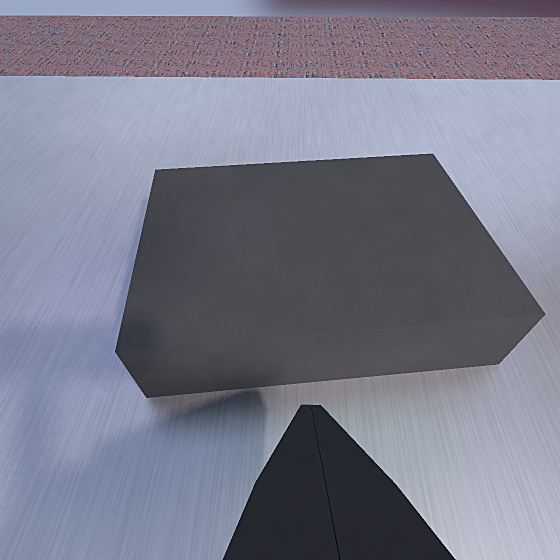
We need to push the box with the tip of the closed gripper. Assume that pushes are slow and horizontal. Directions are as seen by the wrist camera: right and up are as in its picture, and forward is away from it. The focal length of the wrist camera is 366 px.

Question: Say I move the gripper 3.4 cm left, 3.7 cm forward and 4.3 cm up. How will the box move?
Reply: It slides, and turns clockwise by about 15° (seen from above).

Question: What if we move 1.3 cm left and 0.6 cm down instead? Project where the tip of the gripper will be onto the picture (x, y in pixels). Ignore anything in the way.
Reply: [276, 431]

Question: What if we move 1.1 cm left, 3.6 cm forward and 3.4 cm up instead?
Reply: [281, 315]
